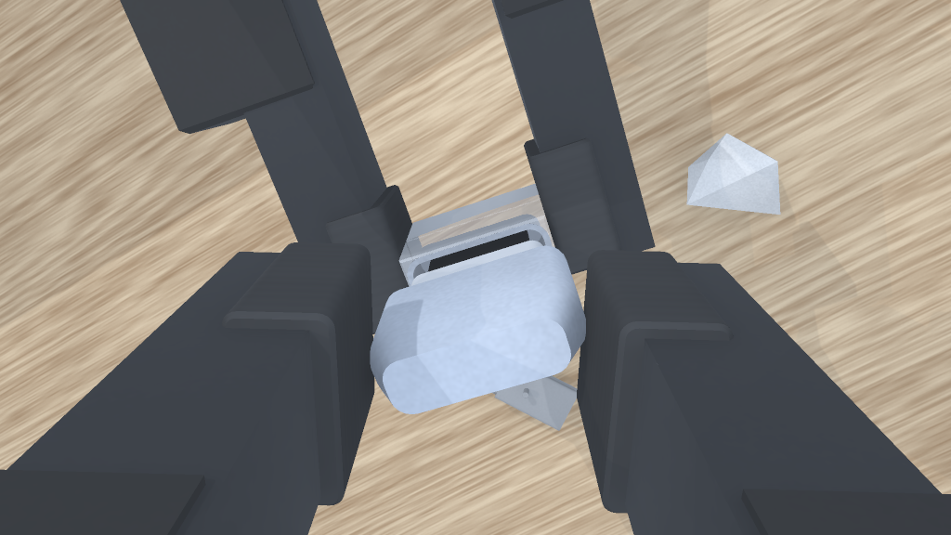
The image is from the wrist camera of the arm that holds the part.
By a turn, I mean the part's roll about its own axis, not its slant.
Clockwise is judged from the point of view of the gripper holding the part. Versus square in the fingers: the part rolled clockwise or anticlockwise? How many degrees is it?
anticlockwise, 20 degrees
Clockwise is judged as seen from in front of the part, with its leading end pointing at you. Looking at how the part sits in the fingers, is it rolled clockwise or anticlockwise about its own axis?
clockwise
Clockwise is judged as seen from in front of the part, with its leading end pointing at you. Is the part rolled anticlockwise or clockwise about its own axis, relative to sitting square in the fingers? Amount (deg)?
clockwise, 20 degrees
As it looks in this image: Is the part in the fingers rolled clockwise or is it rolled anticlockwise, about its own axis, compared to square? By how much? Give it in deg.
anticlockwise, 20 degrees
